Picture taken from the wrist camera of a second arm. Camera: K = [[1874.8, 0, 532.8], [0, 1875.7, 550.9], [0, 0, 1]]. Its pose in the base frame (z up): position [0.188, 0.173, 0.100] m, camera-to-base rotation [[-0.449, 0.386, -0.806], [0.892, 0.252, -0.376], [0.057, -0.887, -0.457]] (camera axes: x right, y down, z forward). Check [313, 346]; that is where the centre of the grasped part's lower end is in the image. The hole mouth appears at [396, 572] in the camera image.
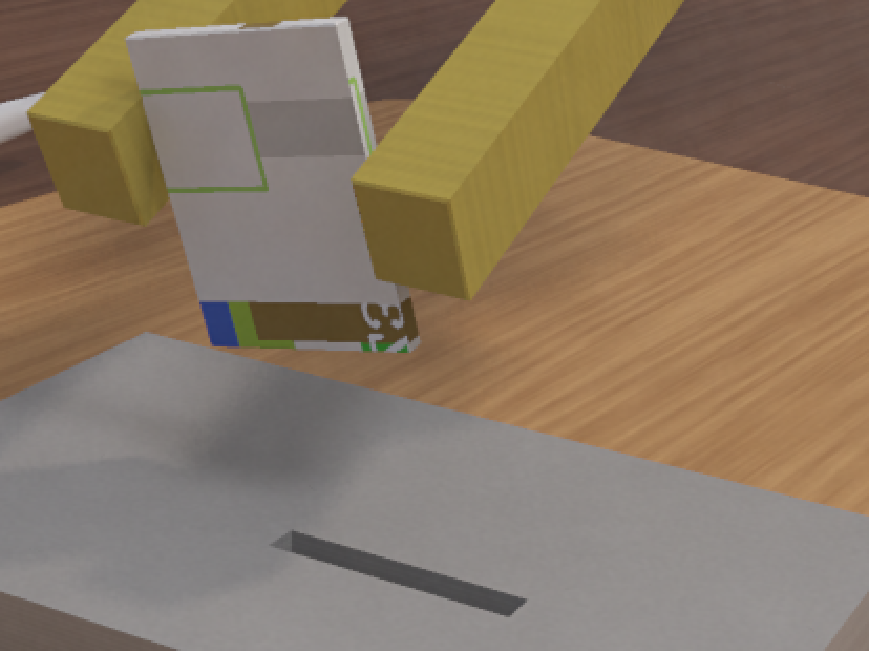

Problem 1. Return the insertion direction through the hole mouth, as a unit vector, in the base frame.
[0.00, 0.00, -1.00]
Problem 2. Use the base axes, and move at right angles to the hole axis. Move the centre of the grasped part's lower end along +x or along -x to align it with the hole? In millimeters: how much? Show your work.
Move right ≈ 8.2 mm, along [-0.52, 0.86, 0.00]
Move to the far side ≈ -21.6 mm, along [-0.86, -0.52, 0.00]
x: 8.2 × -0.52 + -21.6 × -0.86 = 14.3 mm
Final answer: +x, 14.3 mm
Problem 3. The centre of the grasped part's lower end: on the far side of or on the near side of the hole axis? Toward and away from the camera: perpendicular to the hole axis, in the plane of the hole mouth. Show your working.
Leading end at [313, 346], hole at [396, 572]
Gap along the axis ≈ 13.9 mm
Pushed straight in, it lands at [313, 472]
Its miss has a component of 98.1 px to the far side
Scale that way ≈ 4.53 px/mm
Offset = 98.1 / 4.53 = 21.7 mm
Final answer: Far side
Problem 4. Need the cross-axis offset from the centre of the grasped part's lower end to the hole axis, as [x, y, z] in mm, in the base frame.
[14.2, 18.2, 0.0]
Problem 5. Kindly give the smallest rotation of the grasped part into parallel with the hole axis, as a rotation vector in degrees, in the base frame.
[-11, -7, 0]
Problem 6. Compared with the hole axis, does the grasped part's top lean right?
No
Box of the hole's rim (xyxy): [268, 530, 528, 617]
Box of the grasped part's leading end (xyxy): [211, 338, 421, 353]
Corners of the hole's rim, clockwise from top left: [268, 545], [291, 530], [528, 599], [508, 617]
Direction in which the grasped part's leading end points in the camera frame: [0.18, 0.86, 0.47]
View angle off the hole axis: 62 deg
